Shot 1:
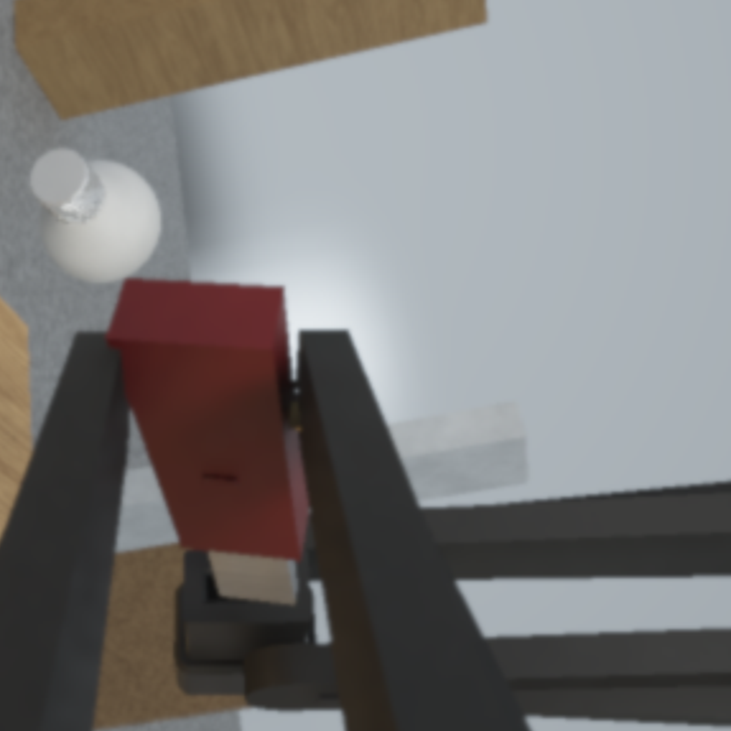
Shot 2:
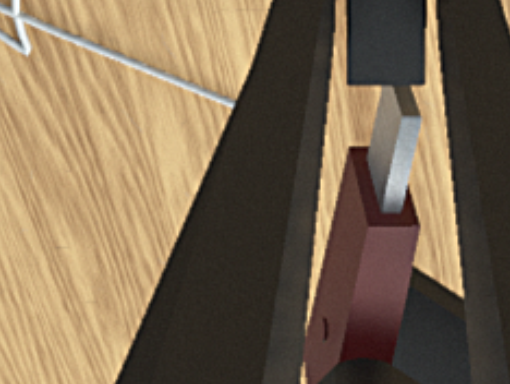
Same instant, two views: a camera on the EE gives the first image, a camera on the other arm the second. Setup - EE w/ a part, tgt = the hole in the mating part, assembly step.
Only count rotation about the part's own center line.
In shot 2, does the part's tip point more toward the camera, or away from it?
toward
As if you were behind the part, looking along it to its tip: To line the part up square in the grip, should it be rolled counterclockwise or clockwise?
counterclockwise
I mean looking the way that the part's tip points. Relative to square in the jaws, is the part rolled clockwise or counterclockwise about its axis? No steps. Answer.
clockwise
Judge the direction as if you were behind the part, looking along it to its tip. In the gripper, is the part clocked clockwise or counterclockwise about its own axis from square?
clockwise
